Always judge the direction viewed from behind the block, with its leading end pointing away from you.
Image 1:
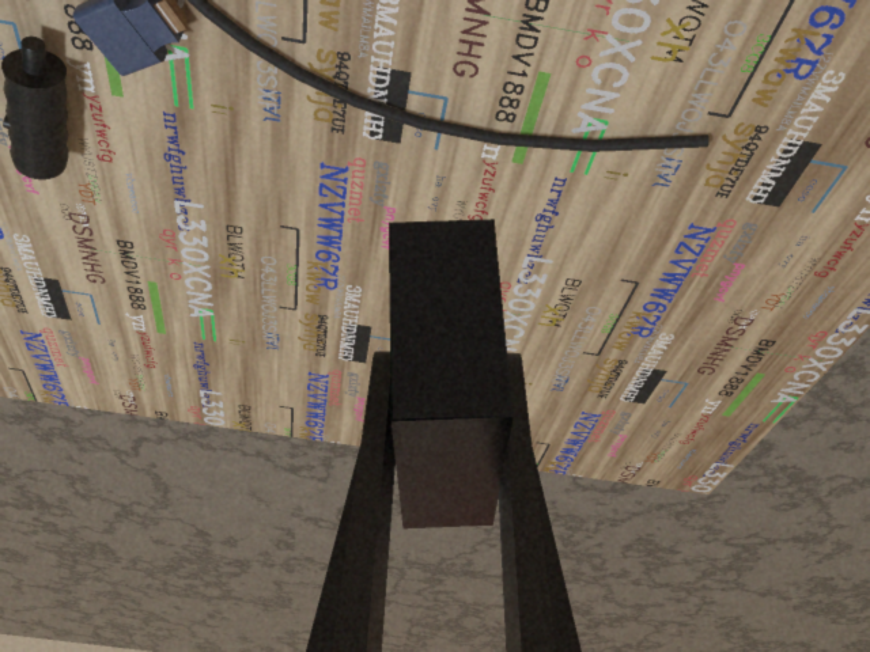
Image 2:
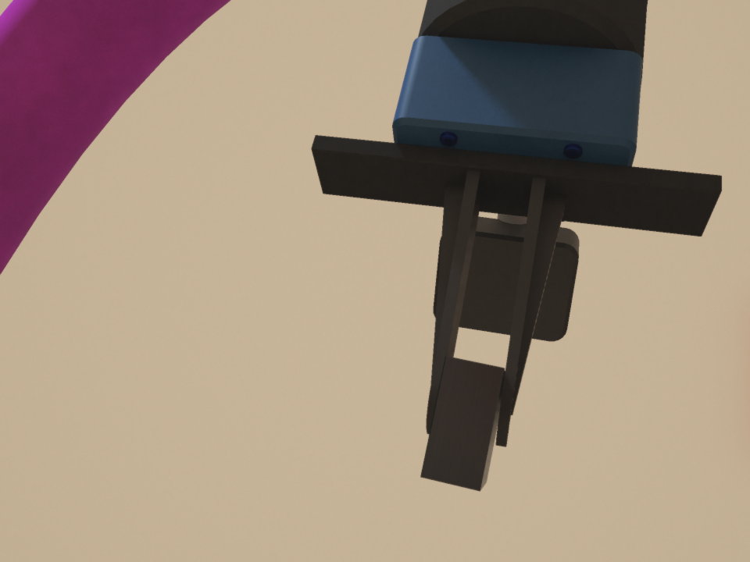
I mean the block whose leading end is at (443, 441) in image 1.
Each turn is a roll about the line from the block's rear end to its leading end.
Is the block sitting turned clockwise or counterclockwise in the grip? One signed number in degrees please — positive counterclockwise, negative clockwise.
+3
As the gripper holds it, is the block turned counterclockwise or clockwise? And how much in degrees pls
counterclockwise, 3 deg
